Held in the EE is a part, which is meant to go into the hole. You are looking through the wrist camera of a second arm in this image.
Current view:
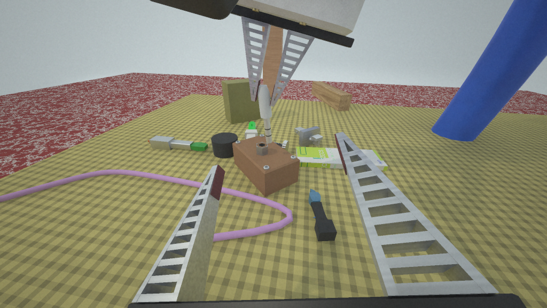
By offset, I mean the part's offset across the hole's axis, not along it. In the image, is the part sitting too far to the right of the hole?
Yes
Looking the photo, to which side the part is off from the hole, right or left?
Right
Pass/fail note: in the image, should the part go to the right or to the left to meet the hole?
To the left
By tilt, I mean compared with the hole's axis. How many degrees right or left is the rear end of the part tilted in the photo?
6° left.
